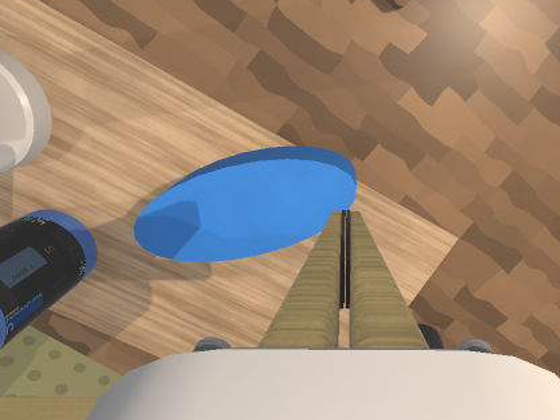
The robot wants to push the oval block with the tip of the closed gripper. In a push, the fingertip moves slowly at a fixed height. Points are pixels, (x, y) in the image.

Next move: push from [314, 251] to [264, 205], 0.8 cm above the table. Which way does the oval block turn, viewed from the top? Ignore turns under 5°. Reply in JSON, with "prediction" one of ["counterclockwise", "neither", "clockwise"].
{"prediction": "neither"}
